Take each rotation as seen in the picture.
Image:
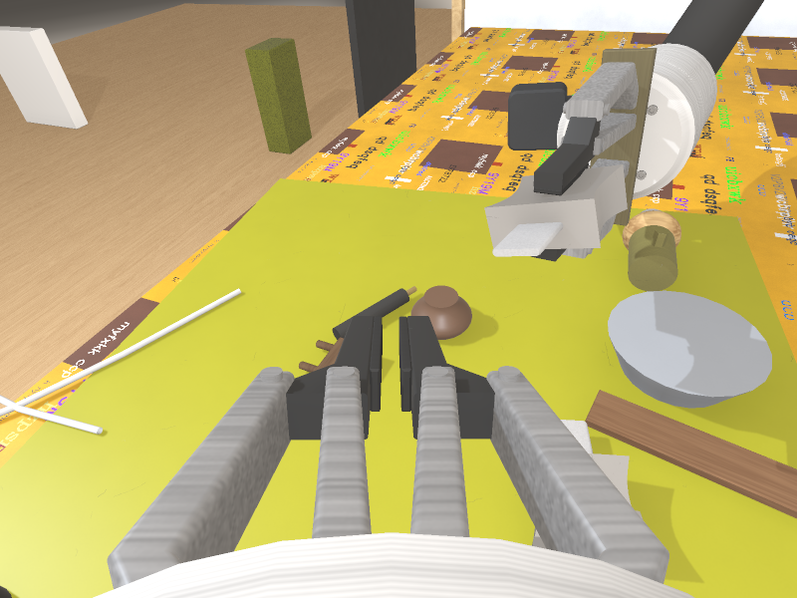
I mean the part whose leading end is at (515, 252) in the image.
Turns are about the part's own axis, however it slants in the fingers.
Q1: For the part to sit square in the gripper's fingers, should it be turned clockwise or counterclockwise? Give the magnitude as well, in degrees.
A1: clockwise, 13°

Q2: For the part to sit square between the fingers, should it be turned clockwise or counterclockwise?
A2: clockwise
